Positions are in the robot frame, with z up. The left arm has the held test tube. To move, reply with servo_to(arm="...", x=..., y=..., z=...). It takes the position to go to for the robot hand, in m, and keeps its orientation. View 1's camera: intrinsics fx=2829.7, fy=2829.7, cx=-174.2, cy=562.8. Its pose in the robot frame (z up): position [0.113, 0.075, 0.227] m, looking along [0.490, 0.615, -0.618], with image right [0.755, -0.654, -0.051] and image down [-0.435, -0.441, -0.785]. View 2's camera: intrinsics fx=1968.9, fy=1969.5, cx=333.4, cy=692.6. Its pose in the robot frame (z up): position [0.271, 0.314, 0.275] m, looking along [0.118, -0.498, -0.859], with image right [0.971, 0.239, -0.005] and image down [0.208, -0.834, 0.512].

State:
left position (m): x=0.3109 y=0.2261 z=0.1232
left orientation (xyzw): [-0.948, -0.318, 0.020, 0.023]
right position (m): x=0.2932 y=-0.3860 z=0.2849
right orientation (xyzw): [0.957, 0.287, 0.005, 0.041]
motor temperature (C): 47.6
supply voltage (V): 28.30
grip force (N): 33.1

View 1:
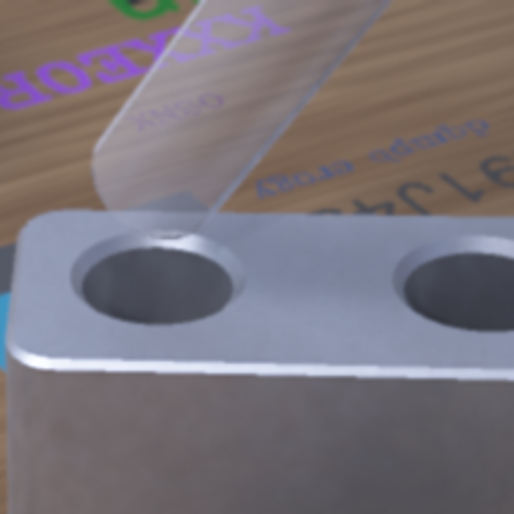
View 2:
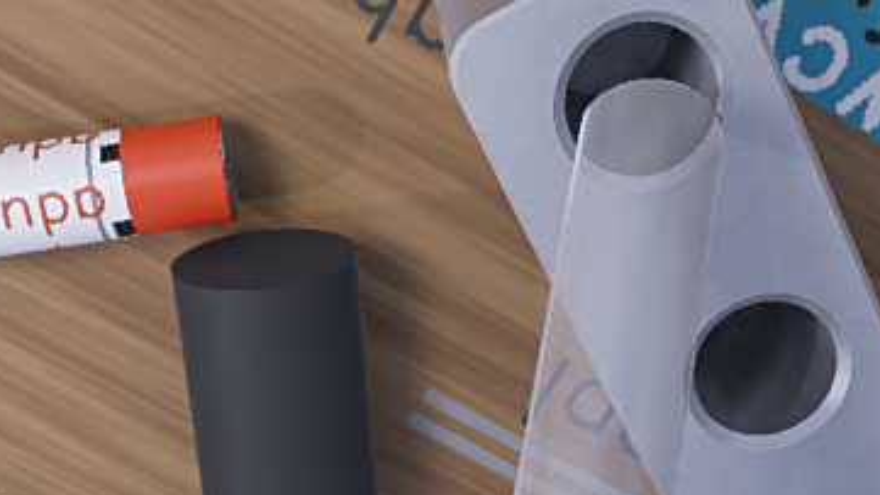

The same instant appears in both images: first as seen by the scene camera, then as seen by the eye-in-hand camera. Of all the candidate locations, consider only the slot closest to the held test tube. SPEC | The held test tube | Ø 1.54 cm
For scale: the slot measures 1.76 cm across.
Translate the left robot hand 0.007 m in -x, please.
servo_to(arm="left", x=0.3039, y=0.2261, z=0.1232)
